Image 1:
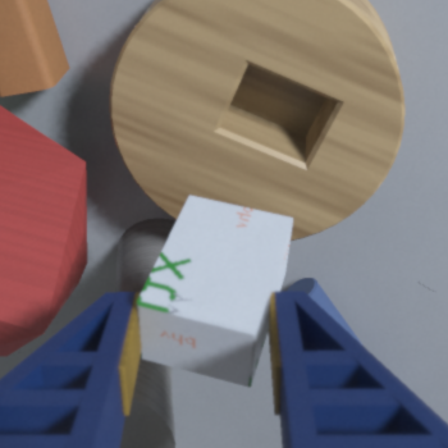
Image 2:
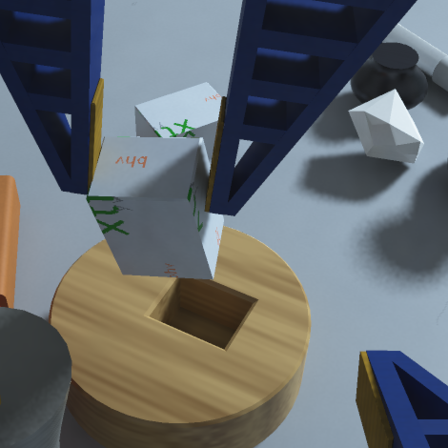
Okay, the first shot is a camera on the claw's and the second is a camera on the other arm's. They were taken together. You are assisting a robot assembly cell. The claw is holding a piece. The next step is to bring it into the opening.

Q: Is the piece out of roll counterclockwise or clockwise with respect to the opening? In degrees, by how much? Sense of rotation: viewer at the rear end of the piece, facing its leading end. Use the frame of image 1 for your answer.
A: 18 degrees counterclockwise

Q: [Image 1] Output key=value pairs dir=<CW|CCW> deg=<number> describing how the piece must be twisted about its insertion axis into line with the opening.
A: dir=CW deg=18

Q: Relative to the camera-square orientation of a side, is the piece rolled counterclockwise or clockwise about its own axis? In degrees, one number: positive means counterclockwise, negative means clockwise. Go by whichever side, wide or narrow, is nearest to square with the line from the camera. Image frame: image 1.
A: 12

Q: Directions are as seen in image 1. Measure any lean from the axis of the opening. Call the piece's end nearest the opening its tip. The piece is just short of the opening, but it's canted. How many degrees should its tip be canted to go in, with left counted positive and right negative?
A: +9°

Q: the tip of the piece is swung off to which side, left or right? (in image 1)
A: right

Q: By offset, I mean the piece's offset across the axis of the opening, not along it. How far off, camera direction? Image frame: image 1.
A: 9.2 mm too far from the camera.

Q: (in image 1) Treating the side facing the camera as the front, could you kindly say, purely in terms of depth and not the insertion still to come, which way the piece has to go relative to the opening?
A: Toward the front

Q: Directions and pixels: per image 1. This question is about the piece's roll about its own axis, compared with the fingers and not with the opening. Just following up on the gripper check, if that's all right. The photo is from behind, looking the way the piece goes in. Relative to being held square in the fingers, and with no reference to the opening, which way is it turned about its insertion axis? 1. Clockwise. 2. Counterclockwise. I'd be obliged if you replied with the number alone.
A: 1

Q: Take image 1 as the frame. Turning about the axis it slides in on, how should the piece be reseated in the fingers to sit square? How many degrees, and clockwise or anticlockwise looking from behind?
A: 3 degrees anticlockwise

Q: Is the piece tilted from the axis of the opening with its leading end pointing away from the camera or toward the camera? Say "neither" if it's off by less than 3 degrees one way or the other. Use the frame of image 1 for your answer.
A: Toward

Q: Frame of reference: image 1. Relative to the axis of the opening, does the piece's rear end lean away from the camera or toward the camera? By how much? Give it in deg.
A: 11 degrees away
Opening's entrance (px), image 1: x=277, y=117
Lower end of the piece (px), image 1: x=239, y=234
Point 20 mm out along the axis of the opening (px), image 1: x=271, y=166
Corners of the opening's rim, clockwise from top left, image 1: x=247, y=65, x=337, y=104, x=305, y=165, x=219, y=129
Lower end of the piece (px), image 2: x=174, y=248
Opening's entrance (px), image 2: x=201, y=307
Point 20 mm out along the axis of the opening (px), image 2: x=202, y=245
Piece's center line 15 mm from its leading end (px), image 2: x=156, y=200
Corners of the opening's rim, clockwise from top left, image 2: x=180, y=270, x=253, y=300, x=224, y=347, x=148, y=314
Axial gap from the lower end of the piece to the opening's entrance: 0.0280 m
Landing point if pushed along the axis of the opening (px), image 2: x=175, y=337
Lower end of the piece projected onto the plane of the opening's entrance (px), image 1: x=252, y=156

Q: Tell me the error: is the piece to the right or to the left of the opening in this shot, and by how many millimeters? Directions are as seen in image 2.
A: To the left, 5.6 millimeters

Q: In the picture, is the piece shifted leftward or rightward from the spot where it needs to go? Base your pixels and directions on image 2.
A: It's shifted leftward.

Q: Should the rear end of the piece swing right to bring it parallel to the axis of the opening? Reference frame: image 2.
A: Yes
